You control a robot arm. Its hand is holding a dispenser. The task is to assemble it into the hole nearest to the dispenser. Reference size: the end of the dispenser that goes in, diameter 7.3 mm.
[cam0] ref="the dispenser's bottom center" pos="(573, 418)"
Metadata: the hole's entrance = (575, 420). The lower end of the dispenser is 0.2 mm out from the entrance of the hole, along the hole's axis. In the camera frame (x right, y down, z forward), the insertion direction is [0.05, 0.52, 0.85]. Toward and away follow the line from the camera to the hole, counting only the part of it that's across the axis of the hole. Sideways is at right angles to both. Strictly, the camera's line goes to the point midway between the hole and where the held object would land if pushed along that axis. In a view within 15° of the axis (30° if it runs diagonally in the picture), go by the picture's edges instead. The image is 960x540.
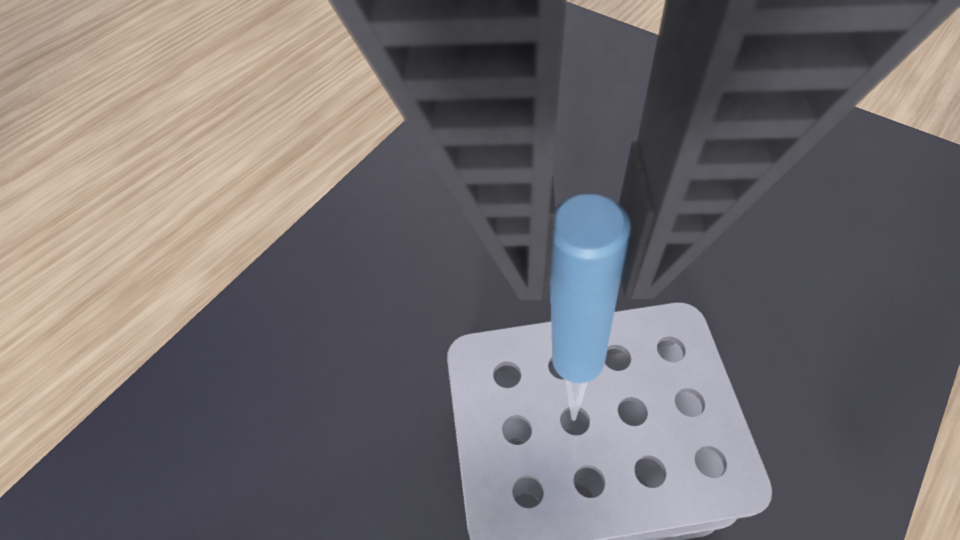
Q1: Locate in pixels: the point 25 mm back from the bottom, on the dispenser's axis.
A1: (575, 391)

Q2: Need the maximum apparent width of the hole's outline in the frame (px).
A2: 31

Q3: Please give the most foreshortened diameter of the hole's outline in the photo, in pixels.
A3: 28

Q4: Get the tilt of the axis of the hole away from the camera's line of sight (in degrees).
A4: 18

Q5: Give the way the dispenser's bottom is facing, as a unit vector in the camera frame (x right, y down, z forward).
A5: [0.12, 0.51, 0.85]

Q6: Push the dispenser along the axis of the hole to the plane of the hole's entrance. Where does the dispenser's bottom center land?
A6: (573, 418)

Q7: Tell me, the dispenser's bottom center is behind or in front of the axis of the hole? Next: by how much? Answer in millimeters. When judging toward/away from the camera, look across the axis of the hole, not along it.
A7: 0.5 mm behind

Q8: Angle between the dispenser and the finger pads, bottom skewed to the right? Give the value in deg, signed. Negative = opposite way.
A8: 4

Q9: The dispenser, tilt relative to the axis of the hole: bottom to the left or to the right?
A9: Right

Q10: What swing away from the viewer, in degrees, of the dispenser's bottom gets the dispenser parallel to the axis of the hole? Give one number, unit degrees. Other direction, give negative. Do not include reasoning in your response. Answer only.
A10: -2

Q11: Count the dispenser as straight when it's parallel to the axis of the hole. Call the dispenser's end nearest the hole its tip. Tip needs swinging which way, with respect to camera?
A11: Toward the camera.

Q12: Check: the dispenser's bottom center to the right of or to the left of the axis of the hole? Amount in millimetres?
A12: 0.6 mm left

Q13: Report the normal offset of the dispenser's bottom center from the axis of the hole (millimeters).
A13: 0.8
